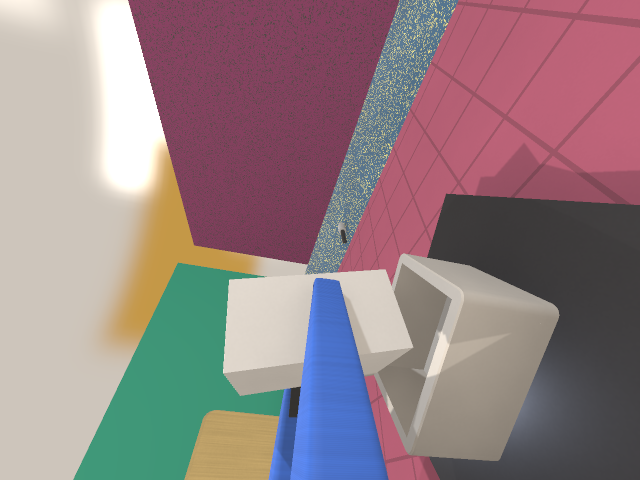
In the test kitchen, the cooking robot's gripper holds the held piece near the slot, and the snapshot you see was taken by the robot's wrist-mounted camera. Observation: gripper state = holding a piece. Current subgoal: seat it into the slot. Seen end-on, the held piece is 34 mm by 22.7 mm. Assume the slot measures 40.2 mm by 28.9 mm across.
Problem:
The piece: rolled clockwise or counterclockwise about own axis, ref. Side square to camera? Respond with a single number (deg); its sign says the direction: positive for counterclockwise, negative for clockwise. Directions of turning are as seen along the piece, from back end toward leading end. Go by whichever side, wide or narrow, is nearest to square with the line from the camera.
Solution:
17
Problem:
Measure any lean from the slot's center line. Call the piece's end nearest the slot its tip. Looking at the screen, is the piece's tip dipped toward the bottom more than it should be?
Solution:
No
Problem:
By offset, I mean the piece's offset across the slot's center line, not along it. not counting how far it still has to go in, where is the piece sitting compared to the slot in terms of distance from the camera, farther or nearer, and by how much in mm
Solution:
farther, 5.2 mm
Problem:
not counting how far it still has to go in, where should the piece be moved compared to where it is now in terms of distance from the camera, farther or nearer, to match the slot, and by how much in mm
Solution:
nearer, 5.2 mm
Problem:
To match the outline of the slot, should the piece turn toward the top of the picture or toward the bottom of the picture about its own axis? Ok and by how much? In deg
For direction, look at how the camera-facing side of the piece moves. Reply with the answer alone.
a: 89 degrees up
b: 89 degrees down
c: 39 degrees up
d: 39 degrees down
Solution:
c
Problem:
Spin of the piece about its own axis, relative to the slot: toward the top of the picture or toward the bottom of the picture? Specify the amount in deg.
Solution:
down, 39 degrees
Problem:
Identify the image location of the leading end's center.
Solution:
[378, 326]
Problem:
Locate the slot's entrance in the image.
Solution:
[404, 338]
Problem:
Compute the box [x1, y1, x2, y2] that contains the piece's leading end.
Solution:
[357, 269, 413, 375]
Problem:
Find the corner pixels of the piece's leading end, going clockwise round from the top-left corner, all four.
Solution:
[385, 269], [413, 347], [373, 375], [357, 313]
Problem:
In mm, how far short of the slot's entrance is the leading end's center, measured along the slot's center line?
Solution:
6.2 mm
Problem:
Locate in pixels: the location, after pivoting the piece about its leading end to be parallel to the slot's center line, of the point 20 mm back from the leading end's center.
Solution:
[319, 317]
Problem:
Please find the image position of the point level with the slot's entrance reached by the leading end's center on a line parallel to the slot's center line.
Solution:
[396, 328]
